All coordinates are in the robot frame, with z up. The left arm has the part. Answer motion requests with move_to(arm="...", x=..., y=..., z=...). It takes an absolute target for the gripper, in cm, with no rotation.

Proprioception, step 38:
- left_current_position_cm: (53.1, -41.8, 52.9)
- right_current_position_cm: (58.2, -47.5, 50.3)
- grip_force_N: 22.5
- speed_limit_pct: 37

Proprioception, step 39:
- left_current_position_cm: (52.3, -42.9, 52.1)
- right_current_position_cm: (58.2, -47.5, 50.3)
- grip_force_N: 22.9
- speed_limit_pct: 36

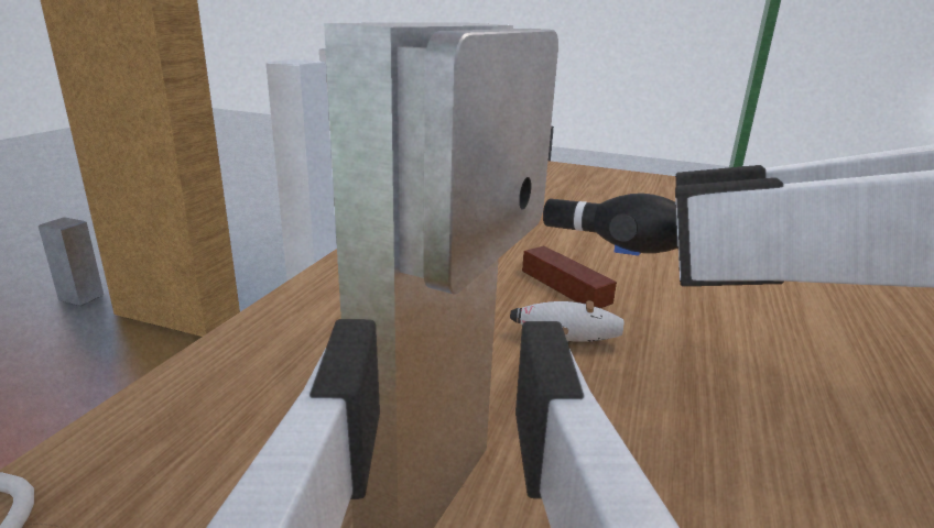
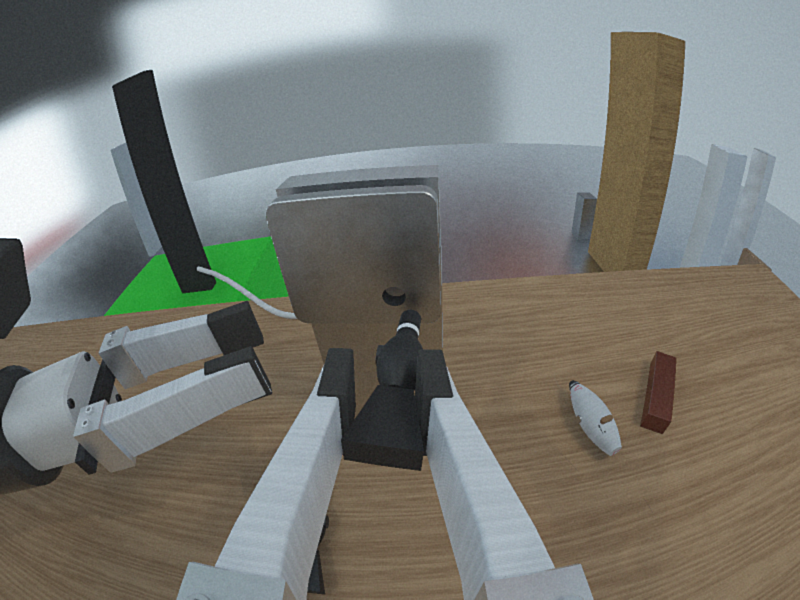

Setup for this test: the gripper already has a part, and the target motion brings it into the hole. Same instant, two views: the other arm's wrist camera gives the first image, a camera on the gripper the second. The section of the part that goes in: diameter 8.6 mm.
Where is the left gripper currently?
(52.3, -42.9, 52.1)
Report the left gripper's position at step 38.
(53.1, -41.8, 52.9)
